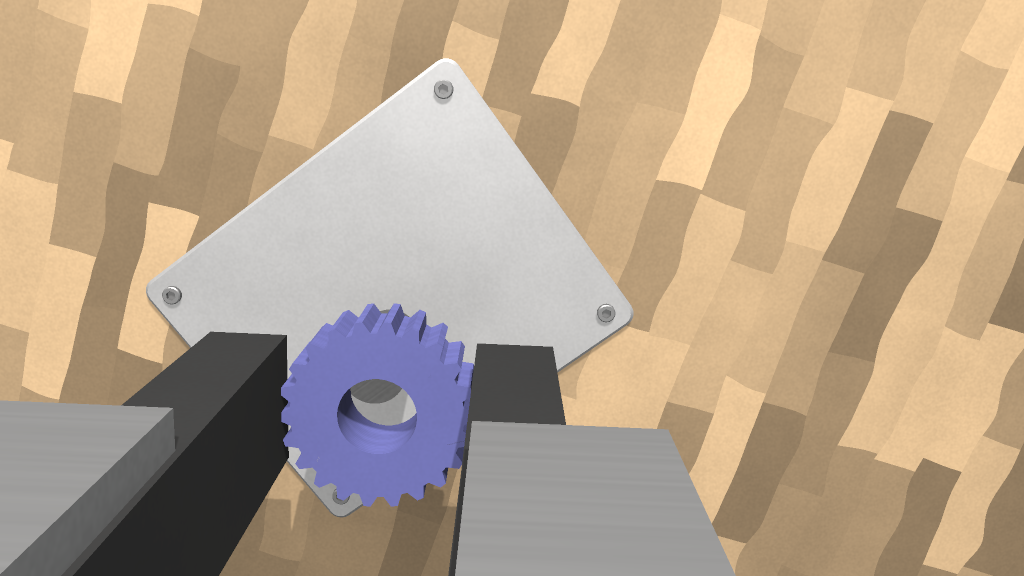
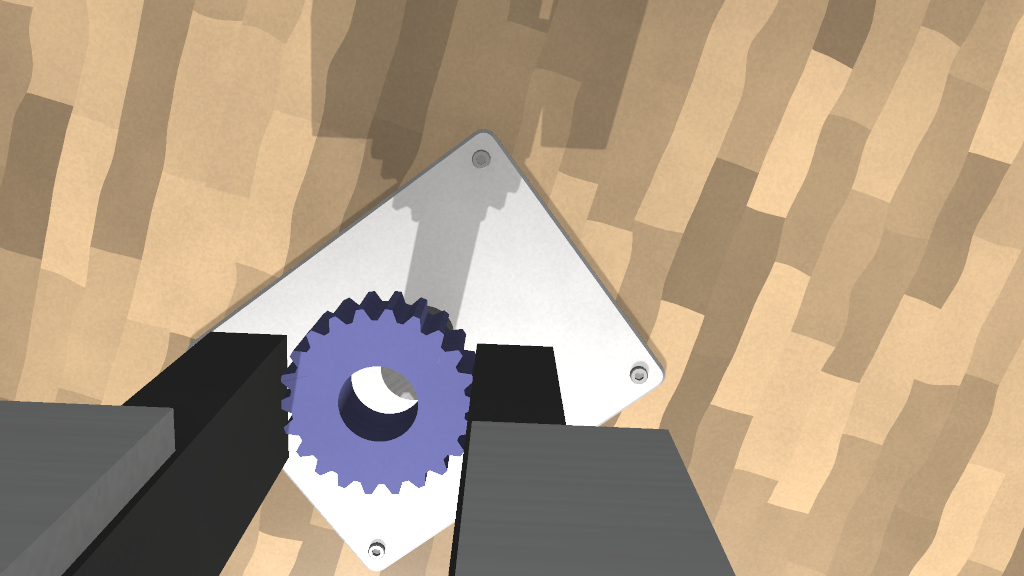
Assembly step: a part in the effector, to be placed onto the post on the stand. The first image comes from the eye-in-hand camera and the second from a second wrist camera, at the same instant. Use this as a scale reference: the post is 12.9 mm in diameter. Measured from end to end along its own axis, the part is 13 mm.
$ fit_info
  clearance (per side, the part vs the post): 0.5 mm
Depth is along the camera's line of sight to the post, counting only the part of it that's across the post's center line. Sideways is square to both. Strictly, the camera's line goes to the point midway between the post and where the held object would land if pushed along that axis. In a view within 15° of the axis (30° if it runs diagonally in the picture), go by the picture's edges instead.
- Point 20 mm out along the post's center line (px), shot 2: [400, 407]
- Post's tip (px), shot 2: [413, 369]
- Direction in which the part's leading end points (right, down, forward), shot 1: [0.00, -0.23, 0.97]

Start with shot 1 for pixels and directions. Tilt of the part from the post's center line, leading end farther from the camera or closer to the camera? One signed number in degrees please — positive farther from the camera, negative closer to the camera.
0.0
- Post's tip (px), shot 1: [373, 373]
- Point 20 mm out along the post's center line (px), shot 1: [355, 410]
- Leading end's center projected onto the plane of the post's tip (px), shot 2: [393, 365]
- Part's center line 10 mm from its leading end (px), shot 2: [380, 398]
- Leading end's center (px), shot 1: [387, 391]
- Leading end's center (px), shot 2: [388, 379]
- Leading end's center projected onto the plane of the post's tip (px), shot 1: [392, 377]

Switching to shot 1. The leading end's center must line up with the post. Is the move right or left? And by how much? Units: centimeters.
Left, 0.38 cm

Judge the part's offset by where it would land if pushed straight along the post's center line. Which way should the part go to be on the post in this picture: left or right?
left
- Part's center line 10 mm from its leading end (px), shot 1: [379, 410]
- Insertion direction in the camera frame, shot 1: [0.00, -0.23, 0.97]

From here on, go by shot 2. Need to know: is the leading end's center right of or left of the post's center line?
Left

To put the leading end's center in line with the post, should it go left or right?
Right
